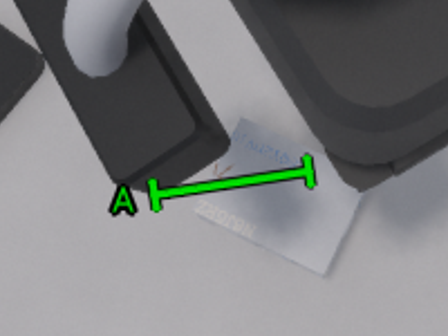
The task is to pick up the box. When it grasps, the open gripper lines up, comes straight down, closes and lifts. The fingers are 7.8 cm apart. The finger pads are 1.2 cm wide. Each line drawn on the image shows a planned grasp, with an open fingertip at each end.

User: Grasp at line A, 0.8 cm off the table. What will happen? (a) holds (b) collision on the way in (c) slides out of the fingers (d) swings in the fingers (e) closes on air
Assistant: b
